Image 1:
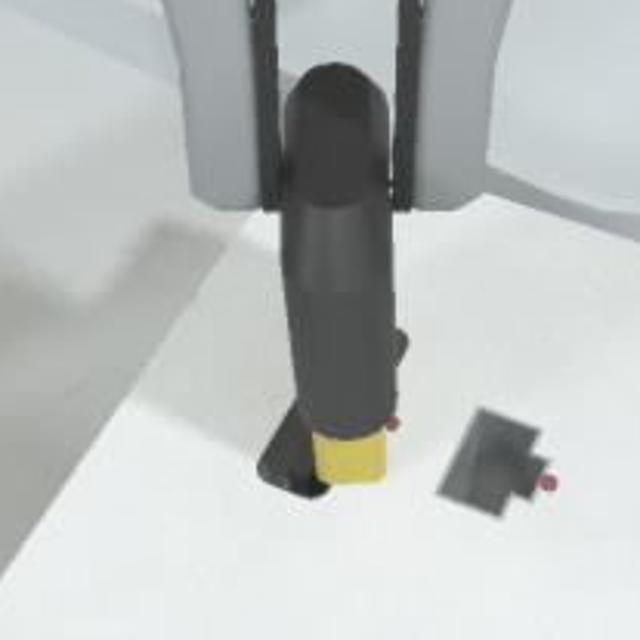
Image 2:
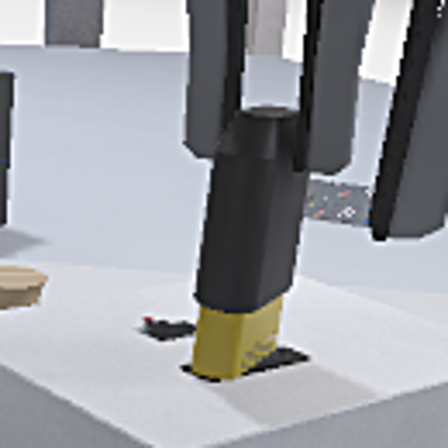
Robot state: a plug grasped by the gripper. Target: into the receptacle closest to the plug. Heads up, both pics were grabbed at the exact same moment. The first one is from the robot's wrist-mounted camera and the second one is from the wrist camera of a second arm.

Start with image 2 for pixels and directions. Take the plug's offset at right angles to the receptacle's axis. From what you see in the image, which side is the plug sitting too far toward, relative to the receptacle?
The left

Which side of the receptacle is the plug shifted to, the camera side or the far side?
The camera side, 1 mm.

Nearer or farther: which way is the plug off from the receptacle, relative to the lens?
Nearer

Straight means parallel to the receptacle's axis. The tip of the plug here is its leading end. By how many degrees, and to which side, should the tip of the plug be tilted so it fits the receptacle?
2° to the right

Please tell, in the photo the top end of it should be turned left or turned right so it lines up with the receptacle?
left

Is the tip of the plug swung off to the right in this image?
No.
